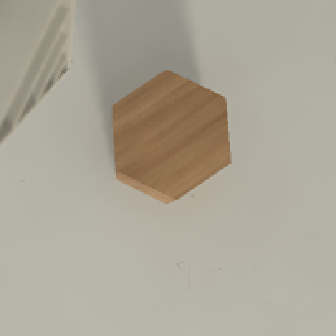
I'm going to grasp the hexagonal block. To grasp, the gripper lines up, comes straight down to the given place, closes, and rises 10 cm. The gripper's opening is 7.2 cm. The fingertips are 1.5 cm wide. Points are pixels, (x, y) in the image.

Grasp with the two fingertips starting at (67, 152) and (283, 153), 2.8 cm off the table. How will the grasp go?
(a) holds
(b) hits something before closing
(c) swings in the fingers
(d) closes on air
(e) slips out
a
